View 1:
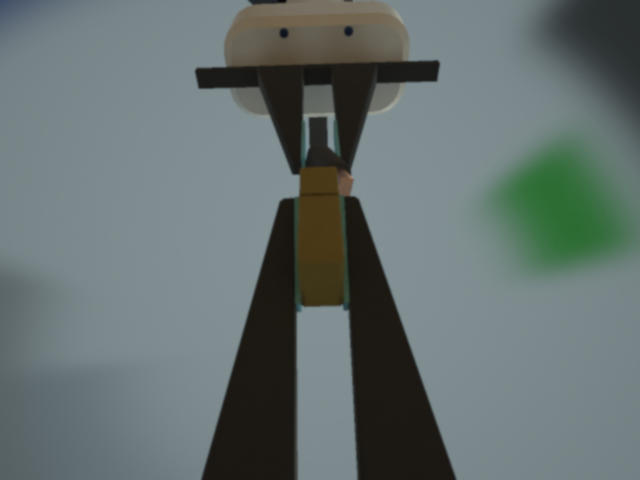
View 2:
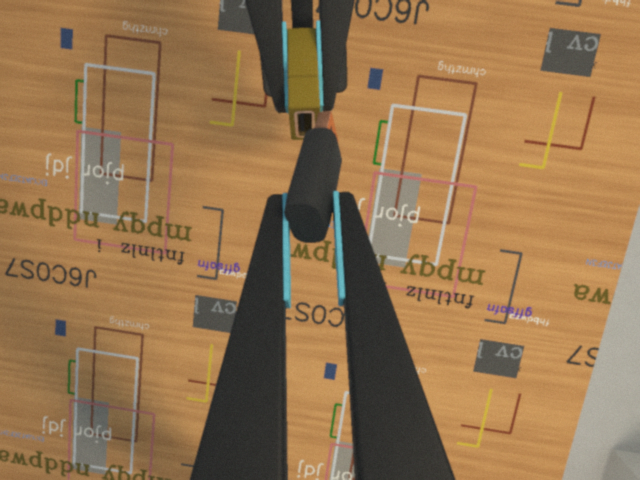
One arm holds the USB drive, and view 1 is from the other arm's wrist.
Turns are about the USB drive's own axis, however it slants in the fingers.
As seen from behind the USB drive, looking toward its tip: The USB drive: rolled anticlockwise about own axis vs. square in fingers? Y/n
Yes

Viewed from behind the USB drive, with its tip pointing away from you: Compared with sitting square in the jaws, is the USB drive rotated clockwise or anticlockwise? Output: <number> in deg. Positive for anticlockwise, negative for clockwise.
12.9
